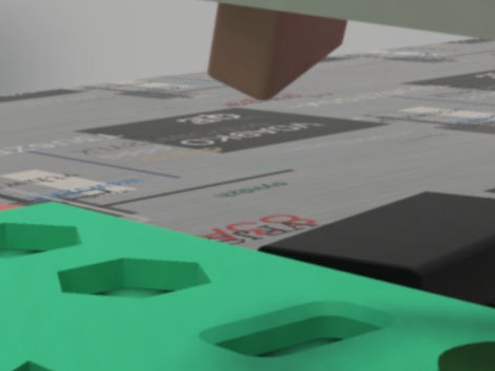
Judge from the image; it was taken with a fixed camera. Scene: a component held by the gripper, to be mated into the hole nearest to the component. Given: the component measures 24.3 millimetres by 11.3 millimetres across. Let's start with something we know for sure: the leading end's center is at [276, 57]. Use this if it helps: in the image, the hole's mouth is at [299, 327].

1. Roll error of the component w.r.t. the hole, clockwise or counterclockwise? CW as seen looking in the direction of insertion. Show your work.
Across its leading end, its midline runs from [246, 43] to [307, 71]
Matched to the hole, that would run from [253, 39] to [300, 75]
So it's rolled about 17° counterclockwise
Final answer: counterclockwise

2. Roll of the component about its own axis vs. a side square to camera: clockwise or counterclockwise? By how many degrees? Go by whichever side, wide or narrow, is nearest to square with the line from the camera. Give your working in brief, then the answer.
Across its leading end, its midline runs from [246, 43] to [307, 71]
Square to the camera, that would run from [240, 50] to [312, 63]
So it's rolled about 26° clockwise
Final answer: clockwise, 26°

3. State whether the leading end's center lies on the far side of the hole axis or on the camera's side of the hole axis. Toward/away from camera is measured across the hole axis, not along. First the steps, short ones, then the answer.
Leading end at [276, 57], hole at [299, 327]
Gap along the axis ≈ 42.1 mm
Pushed straight in, it lands at [279, 318]
Its miss has a component of 8.3 px away from the camera
Scale that way ≈ 1.77 px/mm
Offset = 8.3 / 1.77 = 4.7 mm
Final answer: far side

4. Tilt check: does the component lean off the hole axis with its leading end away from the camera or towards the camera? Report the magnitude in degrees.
away, 27°

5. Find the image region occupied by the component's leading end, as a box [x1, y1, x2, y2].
[202, 14, 346, 104]

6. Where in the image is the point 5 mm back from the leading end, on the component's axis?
[281, 29]

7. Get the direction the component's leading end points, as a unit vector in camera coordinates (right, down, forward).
[-0.09, 0.74, 0.66]

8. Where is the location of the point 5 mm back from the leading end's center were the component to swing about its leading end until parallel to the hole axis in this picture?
[276, 24]
